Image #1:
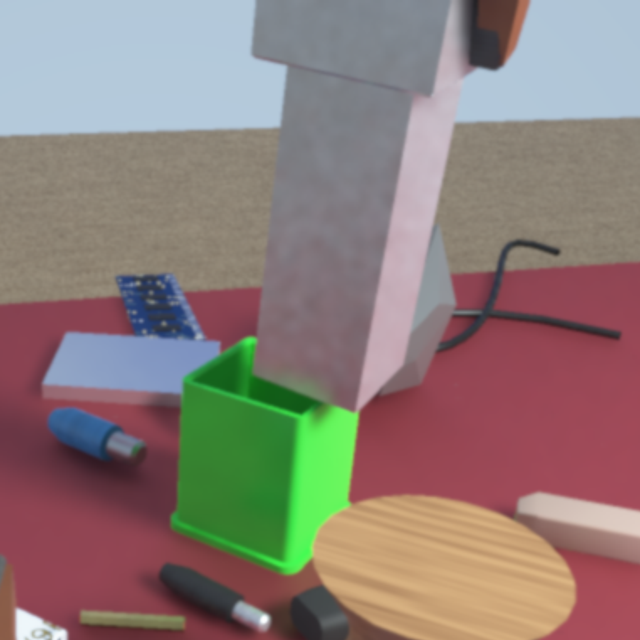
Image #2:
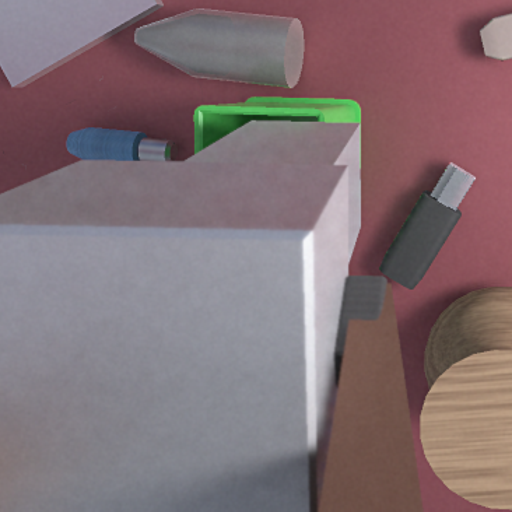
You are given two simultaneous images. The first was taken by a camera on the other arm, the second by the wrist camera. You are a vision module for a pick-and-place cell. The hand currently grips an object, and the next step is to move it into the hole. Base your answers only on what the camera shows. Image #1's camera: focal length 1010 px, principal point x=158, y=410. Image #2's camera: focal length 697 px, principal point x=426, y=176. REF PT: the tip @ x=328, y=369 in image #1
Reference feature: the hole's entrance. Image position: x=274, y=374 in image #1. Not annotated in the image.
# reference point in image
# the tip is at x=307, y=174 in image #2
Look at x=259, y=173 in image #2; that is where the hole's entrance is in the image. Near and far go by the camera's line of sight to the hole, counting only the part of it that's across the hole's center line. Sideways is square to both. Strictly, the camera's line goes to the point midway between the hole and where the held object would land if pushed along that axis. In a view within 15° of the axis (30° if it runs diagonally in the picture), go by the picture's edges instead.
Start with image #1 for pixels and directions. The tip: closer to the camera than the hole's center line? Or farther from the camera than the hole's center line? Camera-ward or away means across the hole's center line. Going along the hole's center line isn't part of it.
Closer

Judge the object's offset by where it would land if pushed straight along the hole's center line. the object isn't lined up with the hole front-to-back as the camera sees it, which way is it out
forward, toward the camera

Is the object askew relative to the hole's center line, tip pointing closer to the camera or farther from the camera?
Farther

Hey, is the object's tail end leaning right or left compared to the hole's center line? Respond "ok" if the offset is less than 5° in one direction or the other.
ok

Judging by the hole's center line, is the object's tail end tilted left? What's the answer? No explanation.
No
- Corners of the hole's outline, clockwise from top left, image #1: x=189, y=379, x=251, y=340, x=356, y=369, x=300, y=413
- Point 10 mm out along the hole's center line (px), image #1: x=276, y=345
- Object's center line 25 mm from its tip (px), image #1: x=340, y=297
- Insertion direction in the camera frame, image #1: [-0.02, 0.89, 0.46]
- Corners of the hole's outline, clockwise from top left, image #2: x=201, y=113, x=316, y=116, x=316, y=233, x=203, y=228
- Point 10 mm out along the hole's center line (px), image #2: x=248, y=177
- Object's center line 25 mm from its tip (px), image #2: x=292, y=194
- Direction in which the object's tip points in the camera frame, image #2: [0.00, -0.23, 0.97]
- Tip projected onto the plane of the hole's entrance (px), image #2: x=312, y=172
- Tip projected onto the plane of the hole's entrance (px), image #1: x=326, y=388

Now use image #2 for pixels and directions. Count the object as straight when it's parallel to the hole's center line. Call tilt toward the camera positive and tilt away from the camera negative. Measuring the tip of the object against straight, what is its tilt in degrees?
-2°

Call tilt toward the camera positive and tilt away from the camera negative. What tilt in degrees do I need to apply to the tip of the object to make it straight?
+2°
